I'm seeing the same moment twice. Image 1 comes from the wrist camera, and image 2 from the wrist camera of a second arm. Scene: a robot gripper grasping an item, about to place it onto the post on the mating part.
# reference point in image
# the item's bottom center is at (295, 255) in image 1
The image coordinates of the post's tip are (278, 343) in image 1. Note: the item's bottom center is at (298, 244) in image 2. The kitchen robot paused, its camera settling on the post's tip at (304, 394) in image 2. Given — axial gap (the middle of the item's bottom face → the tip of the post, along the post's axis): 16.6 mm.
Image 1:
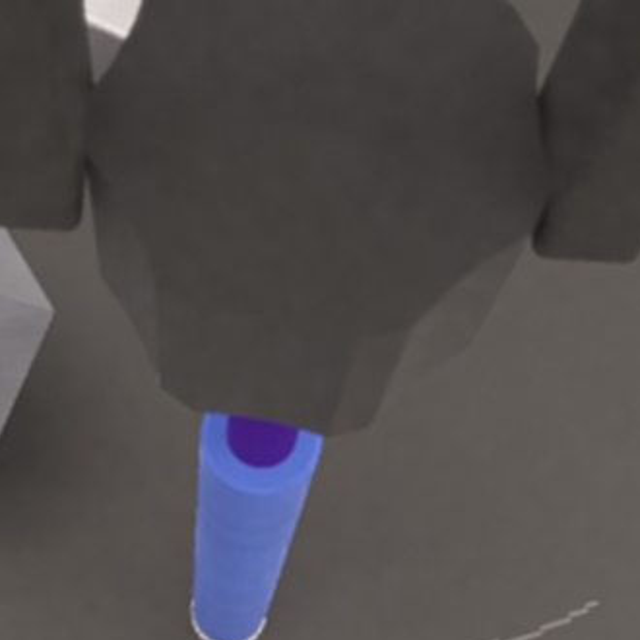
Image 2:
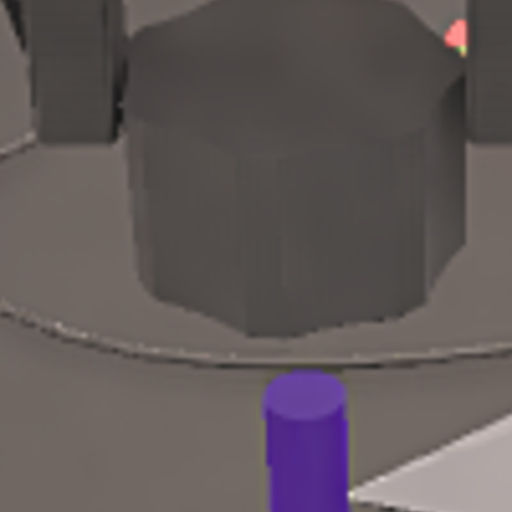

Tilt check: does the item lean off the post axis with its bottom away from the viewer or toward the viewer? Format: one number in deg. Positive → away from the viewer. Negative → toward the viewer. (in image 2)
0.0
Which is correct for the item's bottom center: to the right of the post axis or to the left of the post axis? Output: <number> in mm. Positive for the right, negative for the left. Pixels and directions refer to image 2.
0.0
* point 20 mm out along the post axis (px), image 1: (299, 233)
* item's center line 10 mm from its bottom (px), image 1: (308, 185)
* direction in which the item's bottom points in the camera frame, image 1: [0.01, 0.22, 0.98]
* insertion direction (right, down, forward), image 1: [0.01, 0.22, 0.98]
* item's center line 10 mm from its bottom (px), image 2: (294, 147)
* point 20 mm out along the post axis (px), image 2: (296, 212)
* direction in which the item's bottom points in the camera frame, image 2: [-0.02, 0.79, 0.62]
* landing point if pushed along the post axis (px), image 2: (304, 394)
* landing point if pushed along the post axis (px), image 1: (278, 343)
